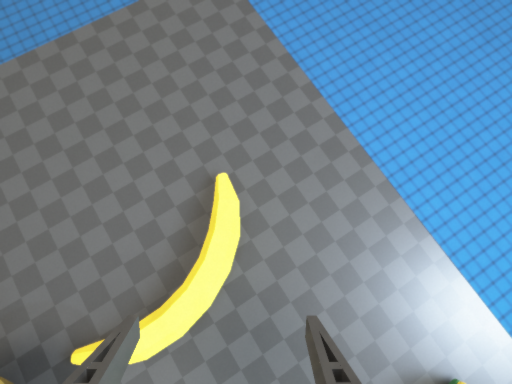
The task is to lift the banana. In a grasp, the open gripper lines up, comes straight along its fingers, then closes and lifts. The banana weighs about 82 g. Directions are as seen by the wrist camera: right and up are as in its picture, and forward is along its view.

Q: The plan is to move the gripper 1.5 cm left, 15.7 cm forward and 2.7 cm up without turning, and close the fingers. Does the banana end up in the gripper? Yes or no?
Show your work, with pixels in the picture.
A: Open fingertips: [187, 221] and [261, 221]
Their height above the table: 0.7 cm
Way in: clear.
The fingers overlap it by 2.3 cm from their tips.
Width at the pads: 2.6 cm
Once gripped, the pads press on it head-on.
Weight: about 82 g
Center of mass: [185, 285]
The pads can hold that.
Answer: Yes

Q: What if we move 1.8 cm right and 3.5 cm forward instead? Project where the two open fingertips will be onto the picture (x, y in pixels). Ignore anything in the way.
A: [200, 297] and [330, 297]

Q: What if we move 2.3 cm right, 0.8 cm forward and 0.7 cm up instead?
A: [200, 302] and [356, 302]

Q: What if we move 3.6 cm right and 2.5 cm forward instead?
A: [235, 303] and [373, 304]

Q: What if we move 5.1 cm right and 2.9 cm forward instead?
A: [267, 300] and [400, 301]

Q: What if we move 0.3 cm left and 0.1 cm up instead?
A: [132, 323] and [298, 323]
